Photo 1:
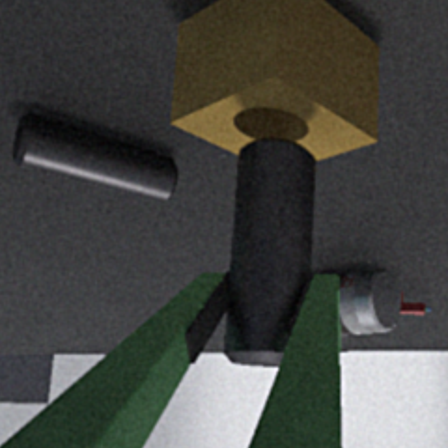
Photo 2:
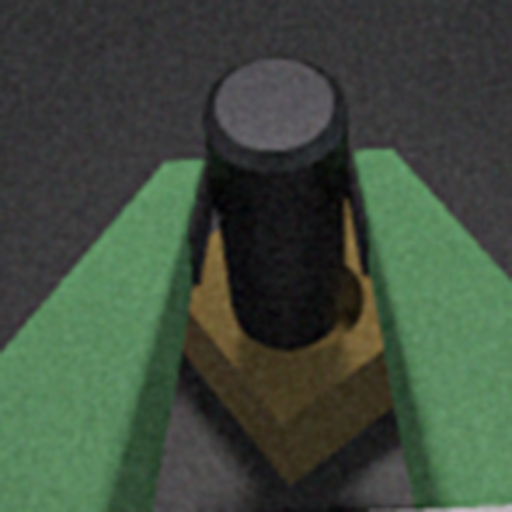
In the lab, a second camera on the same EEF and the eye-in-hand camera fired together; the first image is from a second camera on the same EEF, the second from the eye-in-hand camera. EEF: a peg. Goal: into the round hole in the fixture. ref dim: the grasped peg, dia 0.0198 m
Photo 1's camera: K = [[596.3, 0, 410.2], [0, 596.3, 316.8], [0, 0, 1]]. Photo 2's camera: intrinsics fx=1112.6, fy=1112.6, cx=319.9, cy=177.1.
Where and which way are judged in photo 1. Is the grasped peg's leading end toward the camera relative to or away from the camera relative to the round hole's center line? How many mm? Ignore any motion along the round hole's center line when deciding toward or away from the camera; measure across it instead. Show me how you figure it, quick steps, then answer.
Photo 1: tip at (278, 151), round hole at (271, 126)
Photo 2: tip at (288, 305), round hole at (310, 298)
Let g be the gap along the axis, d the offset away from photo 1's camera, and s the offset to the right in photo 1
s ≈ 2.1 mm
In photo 1 it looks 6.0 mm out along the axis: 0.89 g + 0.45 d = 6.0
In photo 2 it looks -0.9 mm out along the axis: 0.49 g + 0.85 d + 0.2 s = -0.9
Solving: g = 10.6 mm, d = -7.7 mm
So: Toward, 7.7 mm
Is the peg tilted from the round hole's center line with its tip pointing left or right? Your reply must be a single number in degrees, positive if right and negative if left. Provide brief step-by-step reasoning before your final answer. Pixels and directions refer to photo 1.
Tip at (278, 151)
50 mm back along its center line: (266, 342)
If it were straight, that would be at (268, 342)
The difference has a component of 2.2 px left
At about 4.21 px/mm, that's 2.2 / 4.21 = 0.5 mm
Its back end leans asin(0.5 / 50) = 1° that way, so its tip points right
So: 1
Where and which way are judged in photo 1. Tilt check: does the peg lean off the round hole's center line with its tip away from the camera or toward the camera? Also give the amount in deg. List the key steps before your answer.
If it were straight, the peg would be seen about 65° from end-on
It's seen about 65° from end-on
Its back end leans 65 - 65 = 0°
So: 0°
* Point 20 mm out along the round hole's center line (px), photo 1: (267, 195)
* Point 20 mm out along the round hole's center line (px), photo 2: (306, 240)
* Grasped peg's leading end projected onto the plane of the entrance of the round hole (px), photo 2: (290, 333)
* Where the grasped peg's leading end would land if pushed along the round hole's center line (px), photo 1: (280, 113)
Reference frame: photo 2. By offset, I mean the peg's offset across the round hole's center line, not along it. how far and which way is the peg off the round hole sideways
4.0 mm left
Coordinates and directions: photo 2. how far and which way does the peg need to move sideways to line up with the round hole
4.0 mm right
